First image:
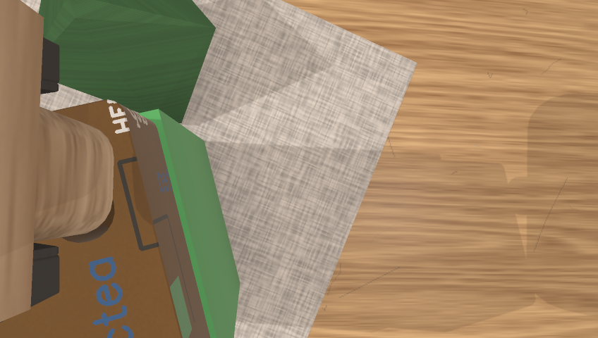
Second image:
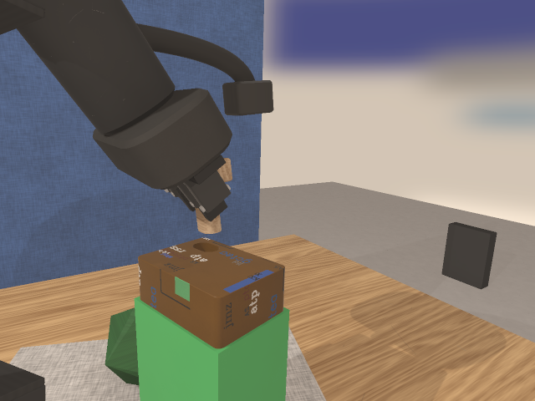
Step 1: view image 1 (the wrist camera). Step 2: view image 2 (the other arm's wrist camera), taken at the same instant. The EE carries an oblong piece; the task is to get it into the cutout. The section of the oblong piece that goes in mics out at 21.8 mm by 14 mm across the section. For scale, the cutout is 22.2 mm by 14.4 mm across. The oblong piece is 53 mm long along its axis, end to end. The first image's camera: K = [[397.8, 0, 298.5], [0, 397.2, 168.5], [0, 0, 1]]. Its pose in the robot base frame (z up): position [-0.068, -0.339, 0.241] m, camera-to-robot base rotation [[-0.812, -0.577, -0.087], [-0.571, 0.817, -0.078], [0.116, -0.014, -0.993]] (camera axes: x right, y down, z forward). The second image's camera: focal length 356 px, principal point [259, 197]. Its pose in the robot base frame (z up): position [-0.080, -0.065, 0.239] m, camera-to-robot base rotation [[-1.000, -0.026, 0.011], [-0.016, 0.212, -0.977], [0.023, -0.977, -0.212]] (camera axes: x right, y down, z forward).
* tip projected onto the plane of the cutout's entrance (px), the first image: [99, 178]
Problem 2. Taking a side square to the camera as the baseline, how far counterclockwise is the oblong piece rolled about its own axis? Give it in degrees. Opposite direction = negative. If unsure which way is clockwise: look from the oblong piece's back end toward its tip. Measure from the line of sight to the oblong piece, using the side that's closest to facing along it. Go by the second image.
24.4
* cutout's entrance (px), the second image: [205, 247]
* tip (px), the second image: [209, 229]
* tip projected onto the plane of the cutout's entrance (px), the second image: [209, 244]
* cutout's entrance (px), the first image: [76, 193]
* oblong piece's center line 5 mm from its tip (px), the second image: [208, 223]
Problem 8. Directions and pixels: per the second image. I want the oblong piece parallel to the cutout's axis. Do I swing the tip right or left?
left
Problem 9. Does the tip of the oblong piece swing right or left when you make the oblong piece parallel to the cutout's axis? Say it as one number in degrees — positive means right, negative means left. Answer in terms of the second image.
-6.2
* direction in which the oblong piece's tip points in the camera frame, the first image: [-0.03, 0.08, 1.00]
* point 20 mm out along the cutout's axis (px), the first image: [25, 199]
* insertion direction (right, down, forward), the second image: [-0.02, 0.98, 0.21]
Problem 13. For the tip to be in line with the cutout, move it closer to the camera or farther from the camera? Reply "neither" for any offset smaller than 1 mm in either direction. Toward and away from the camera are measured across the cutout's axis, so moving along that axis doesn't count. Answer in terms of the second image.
closer
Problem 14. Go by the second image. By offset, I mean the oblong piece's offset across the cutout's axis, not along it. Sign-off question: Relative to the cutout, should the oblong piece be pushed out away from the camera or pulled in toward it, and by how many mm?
In toward the camera, 5.2 mm
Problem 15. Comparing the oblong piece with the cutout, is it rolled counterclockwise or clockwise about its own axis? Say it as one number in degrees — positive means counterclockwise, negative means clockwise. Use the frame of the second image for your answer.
-14.0
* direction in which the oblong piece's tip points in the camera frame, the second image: [0.09, 0.97, 0.21]
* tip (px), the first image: [77, 178]
